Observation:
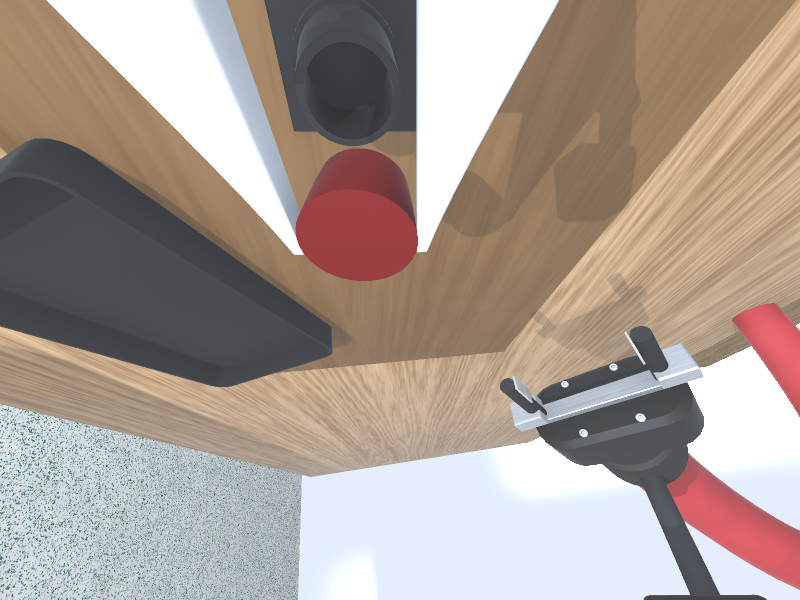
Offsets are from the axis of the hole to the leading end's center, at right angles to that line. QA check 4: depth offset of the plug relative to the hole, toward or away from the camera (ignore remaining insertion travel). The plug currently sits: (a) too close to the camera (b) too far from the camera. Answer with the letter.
b
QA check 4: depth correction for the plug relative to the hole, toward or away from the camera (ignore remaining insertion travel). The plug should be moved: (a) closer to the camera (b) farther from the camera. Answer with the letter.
a
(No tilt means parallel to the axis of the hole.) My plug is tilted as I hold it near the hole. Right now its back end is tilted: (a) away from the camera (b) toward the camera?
b
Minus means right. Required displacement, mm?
1.6 mm
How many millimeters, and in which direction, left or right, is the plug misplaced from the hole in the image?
1.6 mm, right
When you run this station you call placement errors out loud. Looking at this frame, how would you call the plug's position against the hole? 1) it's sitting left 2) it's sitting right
2
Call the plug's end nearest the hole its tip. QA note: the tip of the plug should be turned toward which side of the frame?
Left
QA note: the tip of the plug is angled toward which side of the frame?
Right
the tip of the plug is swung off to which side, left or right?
right
